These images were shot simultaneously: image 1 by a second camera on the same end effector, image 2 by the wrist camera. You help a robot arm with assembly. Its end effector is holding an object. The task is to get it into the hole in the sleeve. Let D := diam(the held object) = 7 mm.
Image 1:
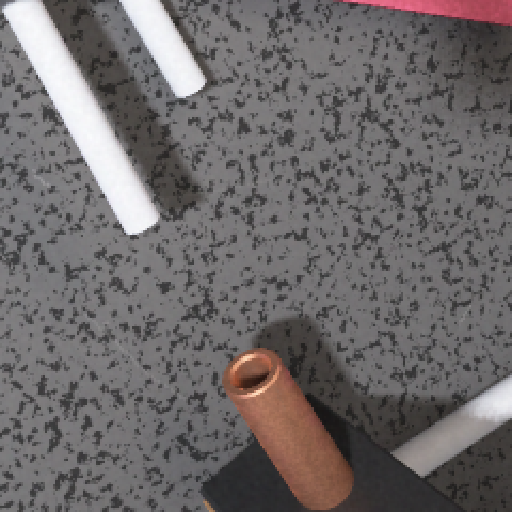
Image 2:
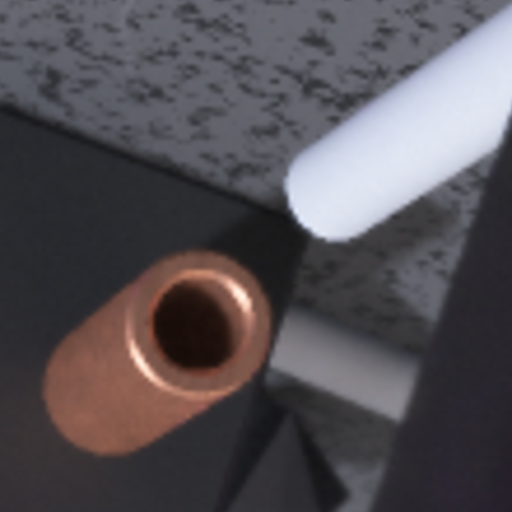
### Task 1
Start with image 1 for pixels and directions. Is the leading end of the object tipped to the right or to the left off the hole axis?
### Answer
Left
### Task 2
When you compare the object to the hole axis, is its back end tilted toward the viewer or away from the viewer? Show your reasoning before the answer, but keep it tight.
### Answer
If it were straight, the object would be seen about 63° from end-on
It's seen about 69° from end-on
Its back end leans 69 - 63 = 6° away from the viewer, so its leading end points toward the viewer
=> Away
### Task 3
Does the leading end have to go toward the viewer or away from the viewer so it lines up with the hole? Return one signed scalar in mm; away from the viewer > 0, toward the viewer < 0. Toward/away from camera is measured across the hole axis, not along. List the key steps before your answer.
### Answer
Image 1: leading end at [142, 223], hole at [250, 370]
Image 2: leading end at [333, 190], hole at [201, 322]
Let g be the gap along the axis, d the offset away from image 1's camera, and s the offset to the right in image 1
s ≈ -1.7 mm
In image 1 it looks 29.7 mm out along the axis: 0.8 g + 0.6 d = 29.7
In image 2 it looks 12.3 mm out along the axis: 0.33 g + 0.87 d + 0.37 s = 12.3
Solving: g = 36.3 mm, d = 1.1 mm
=> -1.1
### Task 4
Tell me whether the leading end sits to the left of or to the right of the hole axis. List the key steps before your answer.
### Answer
Leading end at [142, 223], hole at [250, 370]
Gap along the axis ≈ 36.4 mm
Pushed straight in, it lands at [240, 371]
Its miss has a component of 8.8 px to the left
Scale that way ≈ 5.27 px/mm
Offset = 8.8 / 5.27 = 1.7 mm
=> Left
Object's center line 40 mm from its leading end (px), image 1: [37, 33]
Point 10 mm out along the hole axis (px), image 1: [223, 330]
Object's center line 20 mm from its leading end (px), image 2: [468, 100]
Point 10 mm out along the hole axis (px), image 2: [236, 296]
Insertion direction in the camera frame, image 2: [-0.45, 0.35, 0.82]
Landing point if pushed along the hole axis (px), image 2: [191, 298]
